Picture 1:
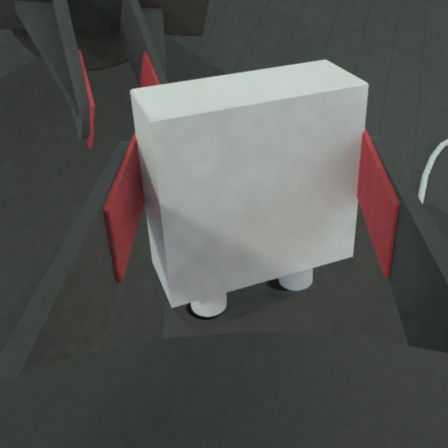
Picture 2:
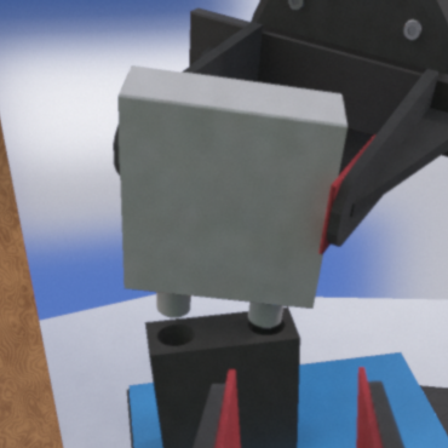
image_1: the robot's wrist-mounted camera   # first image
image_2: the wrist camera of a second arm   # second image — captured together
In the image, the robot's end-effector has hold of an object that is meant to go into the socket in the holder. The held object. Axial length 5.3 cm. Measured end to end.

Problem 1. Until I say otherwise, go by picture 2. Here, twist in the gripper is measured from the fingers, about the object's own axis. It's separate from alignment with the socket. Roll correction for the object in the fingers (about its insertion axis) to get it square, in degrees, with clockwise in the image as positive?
22°

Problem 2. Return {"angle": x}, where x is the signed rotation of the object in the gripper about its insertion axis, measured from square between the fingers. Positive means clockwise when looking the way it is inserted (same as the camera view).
{"angle": -22}

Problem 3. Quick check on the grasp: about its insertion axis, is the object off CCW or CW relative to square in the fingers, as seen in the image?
CCW

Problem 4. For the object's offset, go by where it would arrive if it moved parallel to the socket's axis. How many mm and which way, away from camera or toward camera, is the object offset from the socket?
4 mm away from the camera.

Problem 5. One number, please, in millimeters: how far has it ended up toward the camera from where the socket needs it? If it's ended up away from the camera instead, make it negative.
-4 mm

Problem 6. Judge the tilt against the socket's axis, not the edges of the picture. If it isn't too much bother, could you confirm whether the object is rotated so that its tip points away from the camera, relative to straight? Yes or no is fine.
Yes

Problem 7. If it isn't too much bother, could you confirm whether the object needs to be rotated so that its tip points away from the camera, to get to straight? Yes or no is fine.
No

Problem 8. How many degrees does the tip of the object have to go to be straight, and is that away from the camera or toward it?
2°, toward the camera

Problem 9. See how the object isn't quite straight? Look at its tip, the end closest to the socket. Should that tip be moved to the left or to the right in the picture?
Right

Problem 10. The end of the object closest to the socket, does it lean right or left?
It leans left.

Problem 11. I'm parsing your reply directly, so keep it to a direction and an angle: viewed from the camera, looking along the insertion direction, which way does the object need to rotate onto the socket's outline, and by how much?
counterclockwise 12°

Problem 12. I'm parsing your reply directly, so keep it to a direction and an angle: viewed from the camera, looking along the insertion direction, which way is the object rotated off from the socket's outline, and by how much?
clockwise 12°
